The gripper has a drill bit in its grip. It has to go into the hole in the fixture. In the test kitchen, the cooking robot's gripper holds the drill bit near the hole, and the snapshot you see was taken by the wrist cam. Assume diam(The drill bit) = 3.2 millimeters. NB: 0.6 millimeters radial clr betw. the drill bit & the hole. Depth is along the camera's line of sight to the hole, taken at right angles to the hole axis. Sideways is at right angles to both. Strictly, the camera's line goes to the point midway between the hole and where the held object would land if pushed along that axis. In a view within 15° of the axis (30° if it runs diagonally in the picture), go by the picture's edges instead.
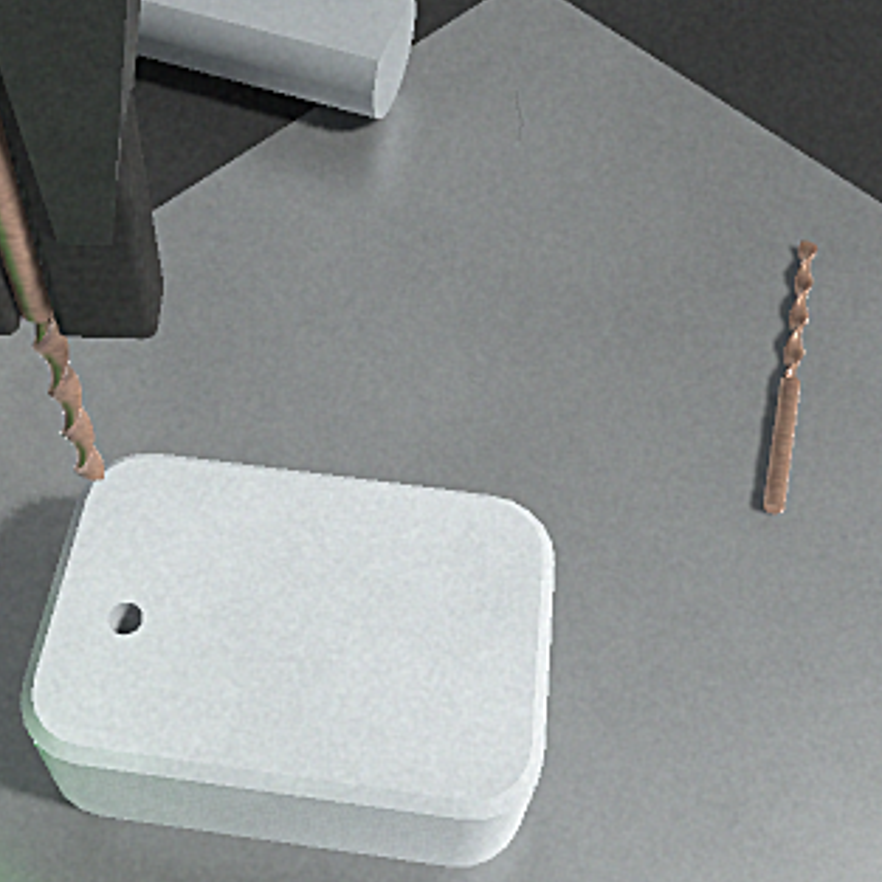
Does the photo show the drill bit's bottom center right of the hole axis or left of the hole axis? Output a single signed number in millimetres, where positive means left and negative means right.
-0.9

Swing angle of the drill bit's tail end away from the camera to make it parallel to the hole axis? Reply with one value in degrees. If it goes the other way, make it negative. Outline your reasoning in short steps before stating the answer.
If it were straight, the drill bit would be seen about 33° from end-on
It's seen about 29° from end-on
Its tail end leans 33 - 29 = 4° towards the camera, so its bottom points away from the camera
Answer: +4

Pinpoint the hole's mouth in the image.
[125, 618]

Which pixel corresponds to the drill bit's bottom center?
[90, 473]

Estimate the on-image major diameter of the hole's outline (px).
36 px

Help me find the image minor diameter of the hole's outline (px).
31 px

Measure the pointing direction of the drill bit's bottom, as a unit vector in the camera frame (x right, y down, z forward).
[-0.03, 0.51, 0.86]

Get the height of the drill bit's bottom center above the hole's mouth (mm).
33.2 mm

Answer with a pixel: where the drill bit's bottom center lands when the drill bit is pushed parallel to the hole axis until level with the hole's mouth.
[129, 607]

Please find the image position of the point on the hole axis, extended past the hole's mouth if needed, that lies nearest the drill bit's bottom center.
[84, 485]
